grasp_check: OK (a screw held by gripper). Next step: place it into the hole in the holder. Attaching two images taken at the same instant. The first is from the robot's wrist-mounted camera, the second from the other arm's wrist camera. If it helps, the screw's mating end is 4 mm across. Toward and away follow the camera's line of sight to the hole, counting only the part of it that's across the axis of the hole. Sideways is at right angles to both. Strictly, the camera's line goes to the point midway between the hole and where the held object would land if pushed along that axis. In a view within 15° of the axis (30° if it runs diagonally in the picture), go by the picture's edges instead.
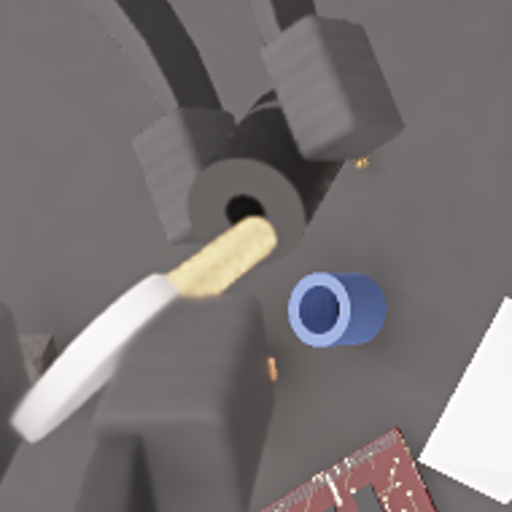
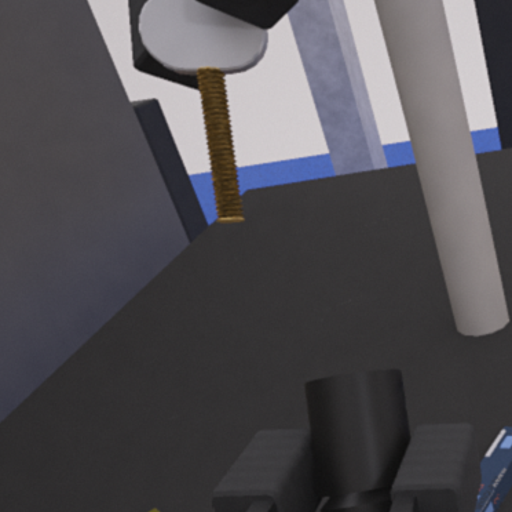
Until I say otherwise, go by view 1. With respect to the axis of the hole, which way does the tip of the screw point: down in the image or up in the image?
down

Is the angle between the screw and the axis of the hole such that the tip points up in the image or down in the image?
down

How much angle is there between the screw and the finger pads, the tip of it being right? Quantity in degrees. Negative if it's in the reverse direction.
+16

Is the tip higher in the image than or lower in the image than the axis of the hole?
higher

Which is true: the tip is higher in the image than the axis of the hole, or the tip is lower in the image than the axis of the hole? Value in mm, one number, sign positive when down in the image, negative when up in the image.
-10.9

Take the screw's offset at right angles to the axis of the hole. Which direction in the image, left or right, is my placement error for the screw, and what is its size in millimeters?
Right, 10.3 mm

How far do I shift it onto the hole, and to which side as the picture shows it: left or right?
10.3 mm to the left

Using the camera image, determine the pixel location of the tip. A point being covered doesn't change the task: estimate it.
(257, 235)

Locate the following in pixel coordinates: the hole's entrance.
(245, 213)

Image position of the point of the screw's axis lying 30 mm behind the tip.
(87, 364)

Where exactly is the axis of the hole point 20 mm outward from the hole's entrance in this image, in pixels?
(191, 293)

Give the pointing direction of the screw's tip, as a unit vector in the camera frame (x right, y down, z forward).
[0.25, -0.30, 0.92]

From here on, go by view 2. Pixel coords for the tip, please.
(230, 221)

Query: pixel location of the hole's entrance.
(353, 377)

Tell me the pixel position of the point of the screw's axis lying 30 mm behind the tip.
(204, 22)

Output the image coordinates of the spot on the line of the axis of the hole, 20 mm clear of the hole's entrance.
(337, 252)

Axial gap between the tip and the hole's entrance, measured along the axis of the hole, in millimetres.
27.0 mm

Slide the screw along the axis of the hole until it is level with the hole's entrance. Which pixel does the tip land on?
(251, 393)

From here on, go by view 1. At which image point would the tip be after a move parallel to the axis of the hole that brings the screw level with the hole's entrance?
(323, 132)
